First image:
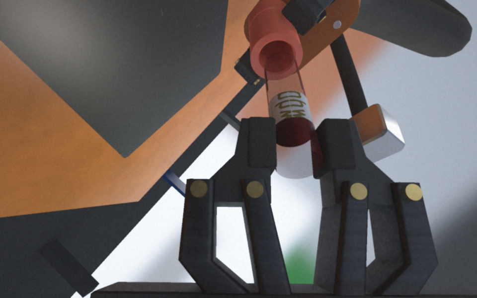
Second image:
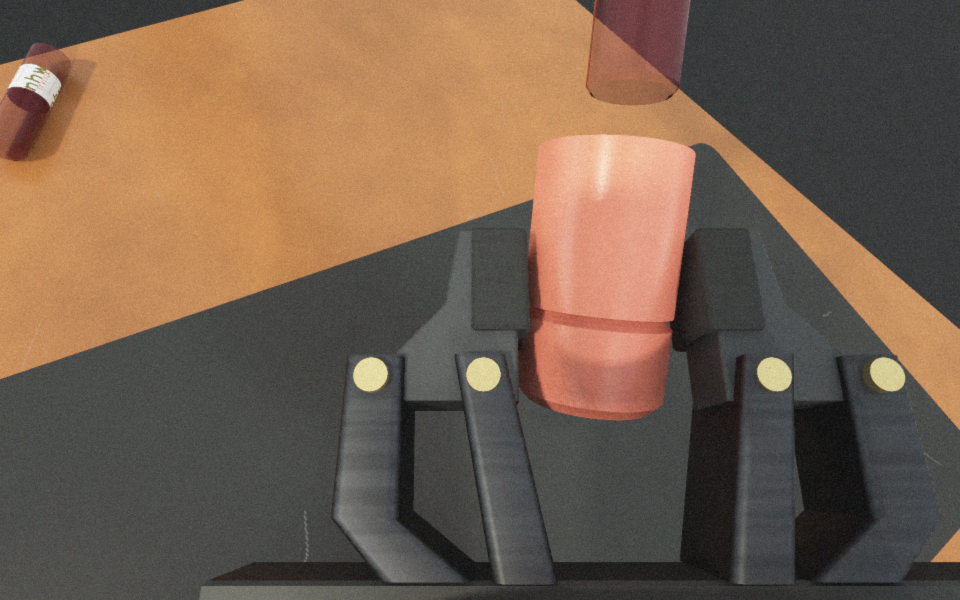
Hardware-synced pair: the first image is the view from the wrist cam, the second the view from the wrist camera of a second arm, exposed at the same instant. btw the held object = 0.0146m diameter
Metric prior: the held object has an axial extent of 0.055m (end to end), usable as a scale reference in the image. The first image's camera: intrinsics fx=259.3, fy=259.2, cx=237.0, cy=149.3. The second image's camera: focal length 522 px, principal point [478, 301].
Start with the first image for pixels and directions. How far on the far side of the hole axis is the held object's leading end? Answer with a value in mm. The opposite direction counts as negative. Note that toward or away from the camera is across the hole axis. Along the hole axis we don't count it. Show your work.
The first image: leading end at [280, 66], hole at [276, 58]
The second image: leading end at [630, 93], hole at [614, 152]
Let g be the gap along the axis, d the offset away from the first image's camera, and s the offset to the right in the first image
s ≈ 1.0 mm
In the first image it looks 3.7 mm out along the axis: 0.51 g + 0.86 d - 0.01 s = 3.7
In the second image it looks 9.3 mm out along the axis: 0.98 g + 0.18 d + 0.08 s = 9.3
Solving: g = 9.7 mm, d = -1.4 mm
Answer: -1.4
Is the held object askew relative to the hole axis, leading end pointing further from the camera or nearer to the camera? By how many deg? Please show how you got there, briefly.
If it were straight, the held object would be seen about 32° from end-on
It's seen about 32° from end-on
Its tail end leans 32 - 32 = 0°
Answer: 0°
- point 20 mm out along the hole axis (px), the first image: [280, 83]
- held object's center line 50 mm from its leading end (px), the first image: [296, 152]
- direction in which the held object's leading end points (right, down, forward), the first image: [0.00, -0.76, 0.65]
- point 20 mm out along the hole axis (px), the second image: [629, 24]
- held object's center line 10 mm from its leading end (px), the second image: [638, 28]
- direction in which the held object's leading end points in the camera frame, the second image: [-0.09, 0.99, 0.10]
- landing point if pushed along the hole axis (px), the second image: [623, 154]
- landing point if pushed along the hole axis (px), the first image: [278, 54]
